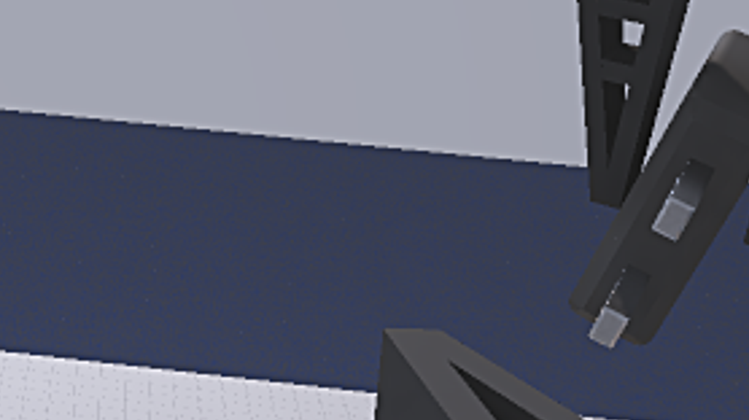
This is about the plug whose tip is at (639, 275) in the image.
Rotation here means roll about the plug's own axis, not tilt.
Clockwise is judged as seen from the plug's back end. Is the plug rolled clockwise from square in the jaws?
no
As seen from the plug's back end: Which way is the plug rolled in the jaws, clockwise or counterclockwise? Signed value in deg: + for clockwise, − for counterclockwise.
-14
